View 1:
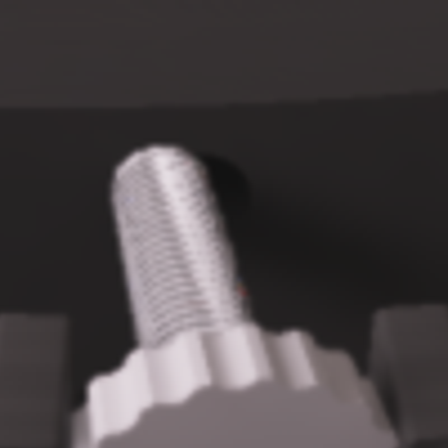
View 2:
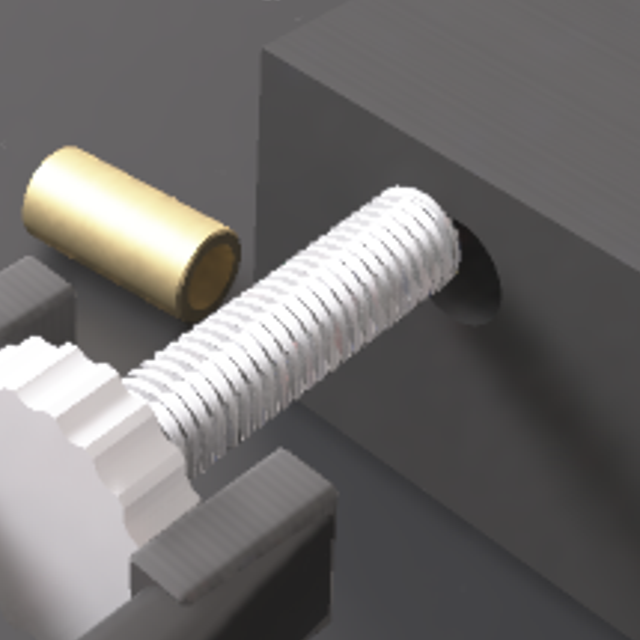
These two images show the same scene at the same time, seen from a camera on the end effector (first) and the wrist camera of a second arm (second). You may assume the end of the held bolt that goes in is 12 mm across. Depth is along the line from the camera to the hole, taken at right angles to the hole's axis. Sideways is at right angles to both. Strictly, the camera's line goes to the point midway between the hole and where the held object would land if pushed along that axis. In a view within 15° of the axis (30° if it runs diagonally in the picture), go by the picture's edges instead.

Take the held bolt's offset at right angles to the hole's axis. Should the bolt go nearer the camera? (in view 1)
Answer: No
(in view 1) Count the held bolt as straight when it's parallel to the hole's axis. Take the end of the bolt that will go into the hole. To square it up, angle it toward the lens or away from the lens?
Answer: Toward the lens
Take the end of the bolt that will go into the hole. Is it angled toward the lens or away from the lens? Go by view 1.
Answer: Away from the lens
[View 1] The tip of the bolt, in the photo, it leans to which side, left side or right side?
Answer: left
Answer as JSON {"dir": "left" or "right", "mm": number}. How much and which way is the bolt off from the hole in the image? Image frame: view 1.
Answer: {"dir": "left", "mm": 5}
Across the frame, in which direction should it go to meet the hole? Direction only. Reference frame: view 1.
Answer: right
